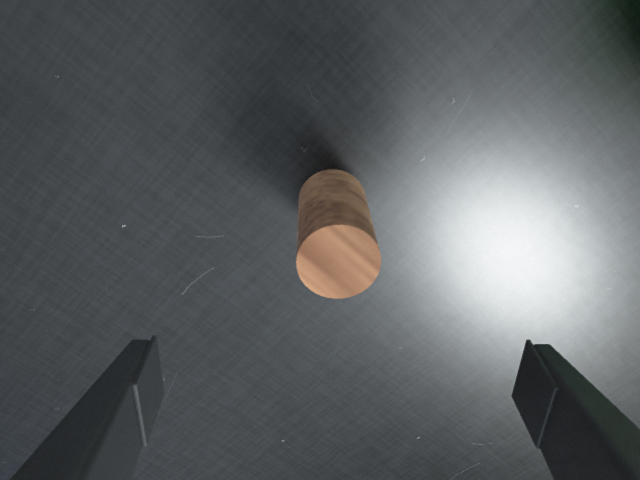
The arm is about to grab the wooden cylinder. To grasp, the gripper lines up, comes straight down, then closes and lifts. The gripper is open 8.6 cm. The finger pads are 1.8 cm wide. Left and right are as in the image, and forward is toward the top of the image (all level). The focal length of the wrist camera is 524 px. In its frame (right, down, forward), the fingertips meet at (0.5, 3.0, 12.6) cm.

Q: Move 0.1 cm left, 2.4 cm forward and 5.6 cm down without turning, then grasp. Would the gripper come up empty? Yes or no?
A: No
